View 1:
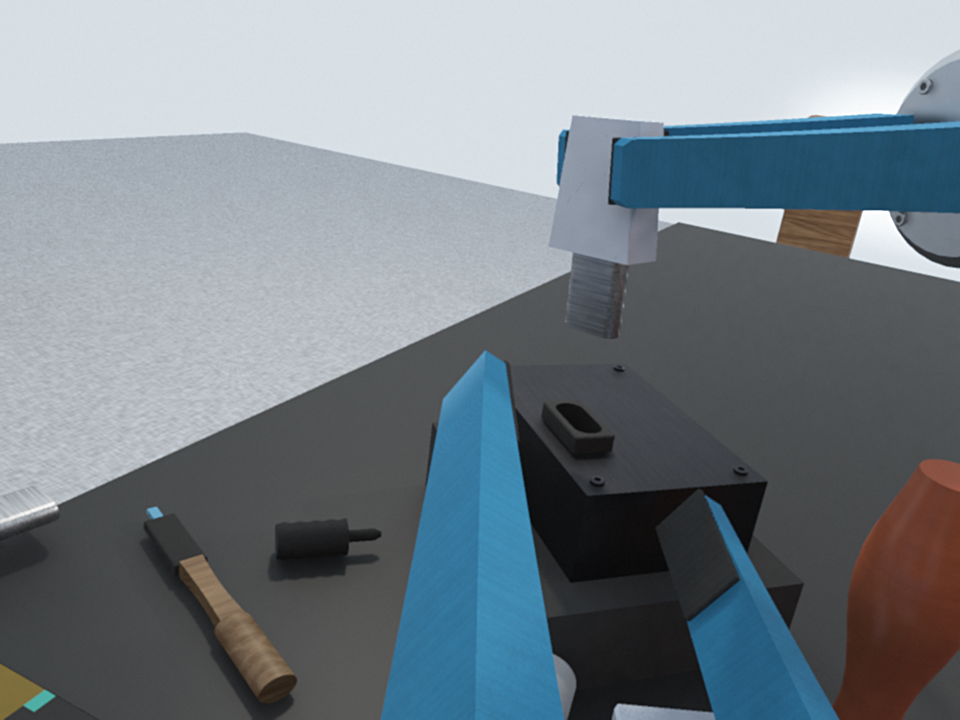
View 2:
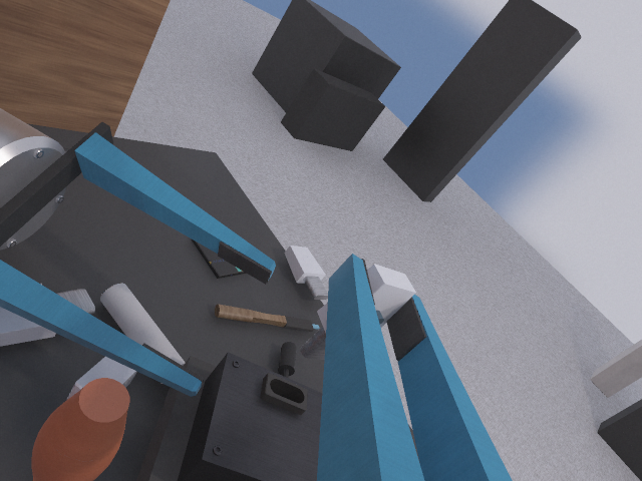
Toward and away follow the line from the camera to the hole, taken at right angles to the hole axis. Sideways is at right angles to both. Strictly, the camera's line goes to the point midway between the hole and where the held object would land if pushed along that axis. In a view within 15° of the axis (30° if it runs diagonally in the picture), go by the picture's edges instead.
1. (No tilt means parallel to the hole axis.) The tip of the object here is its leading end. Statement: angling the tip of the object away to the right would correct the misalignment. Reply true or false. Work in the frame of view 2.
true
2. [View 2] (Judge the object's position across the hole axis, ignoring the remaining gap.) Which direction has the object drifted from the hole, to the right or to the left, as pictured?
It has drifted to the left.
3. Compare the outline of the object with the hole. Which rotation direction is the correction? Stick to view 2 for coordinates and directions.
Clockwise
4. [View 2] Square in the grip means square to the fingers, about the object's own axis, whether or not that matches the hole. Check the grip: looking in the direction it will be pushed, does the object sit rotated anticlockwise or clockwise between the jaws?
It sits rotated anticlockwise between the jaws.
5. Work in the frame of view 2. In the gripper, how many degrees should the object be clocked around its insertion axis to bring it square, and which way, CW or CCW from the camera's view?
25° CW
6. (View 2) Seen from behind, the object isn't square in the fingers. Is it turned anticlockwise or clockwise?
anticlockwise
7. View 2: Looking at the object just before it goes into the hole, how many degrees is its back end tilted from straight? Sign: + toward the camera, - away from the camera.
-3°
